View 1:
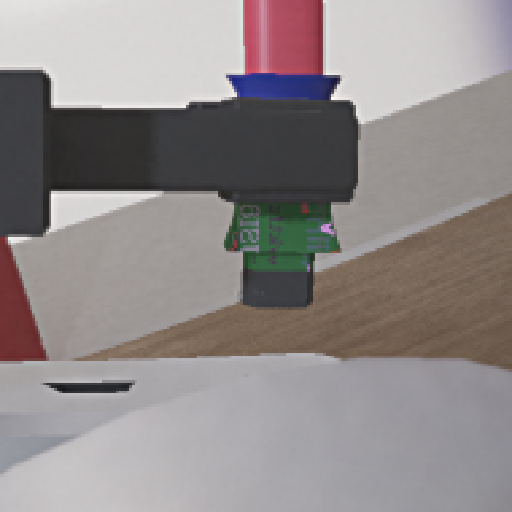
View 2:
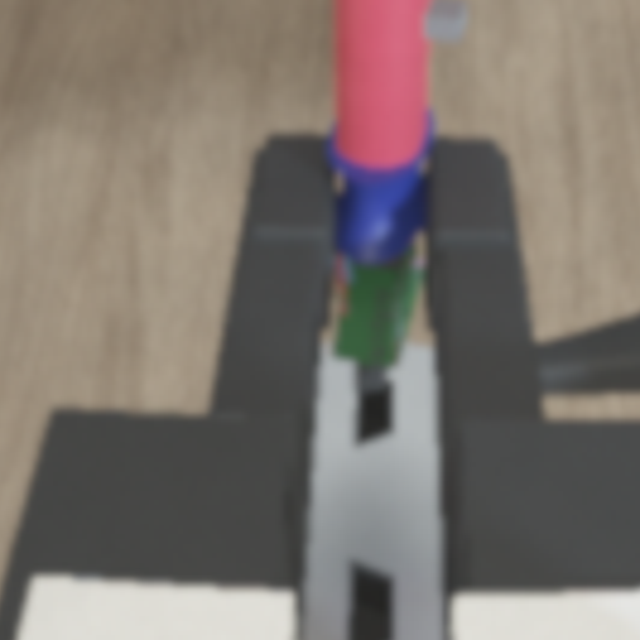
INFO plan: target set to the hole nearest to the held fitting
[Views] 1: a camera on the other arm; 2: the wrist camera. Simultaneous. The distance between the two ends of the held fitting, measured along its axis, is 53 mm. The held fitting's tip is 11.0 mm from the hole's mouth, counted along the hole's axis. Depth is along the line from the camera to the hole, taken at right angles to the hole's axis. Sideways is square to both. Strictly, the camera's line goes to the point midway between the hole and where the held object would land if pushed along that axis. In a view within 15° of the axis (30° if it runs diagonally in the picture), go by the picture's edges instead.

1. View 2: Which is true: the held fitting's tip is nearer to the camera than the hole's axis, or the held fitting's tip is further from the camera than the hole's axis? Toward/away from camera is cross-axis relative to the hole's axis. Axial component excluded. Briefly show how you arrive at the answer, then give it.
View 2: tip at (377, 364), hole at (375, 406)
View 1: tip at (278, 306), hole at (294, 379)
Let g be the gap along the axis, d the offset away from view 2's camera, and s the offset to the right in view 2
s ≈ 0.2 mm
In view 2 it looks 4.9 mm out along the axis: 0.67 g + 0.74 d = 4.9
In view 1 it looks 10.1 mm out along the axis: 0.96 g + 0.11 d - 0.26 s = 10.1
Solving: g = 11.0 mm, d = -3.3 mm
=> nearer

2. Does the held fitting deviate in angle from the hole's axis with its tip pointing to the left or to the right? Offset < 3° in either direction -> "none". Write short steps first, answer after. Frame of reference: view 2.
Tip at (377, 364)
30 mm back along its center line: (381, 150)
If it were straight, that would be at (381, 150)
The difference has a component of 0.0 px to the left
At about 10.14 px/mm, that's 0.0 / 10.14 = 0.0 mm
Its rear end leans asin(0.0 / 30) = 0° that way
=> none

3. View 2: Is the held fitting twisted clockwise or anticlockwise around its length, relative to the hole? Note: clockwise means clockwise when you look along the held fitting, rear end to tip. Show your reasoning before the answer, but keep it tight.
Across its tip, its midline runs from (365, 362) to (390, 366)
Matched to the hole, that would run from (365, 364) to (390, 365)
So it's rolled about 11° clockwise
=> clockwise

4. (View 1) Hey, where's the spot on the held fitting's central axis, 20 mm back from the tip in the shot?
(283, 163)

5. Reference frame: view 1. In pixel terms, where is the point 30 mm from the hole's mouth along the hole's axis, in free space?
(305, 170)

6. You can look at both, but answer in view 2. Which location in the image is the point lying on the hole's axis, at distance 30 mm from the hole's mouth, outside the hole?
(378, 217)

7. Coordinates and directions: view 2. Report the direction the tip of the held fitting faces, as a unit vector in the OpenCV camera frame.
[-0.02, 0.80, 0.60]

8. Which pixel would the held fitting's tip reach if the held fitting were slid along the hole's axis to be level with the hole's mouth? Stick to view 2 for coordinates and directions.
(376, 427)

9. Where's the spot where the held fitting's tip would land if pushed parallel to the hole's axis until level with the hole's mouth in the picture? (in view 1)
(272, 380)
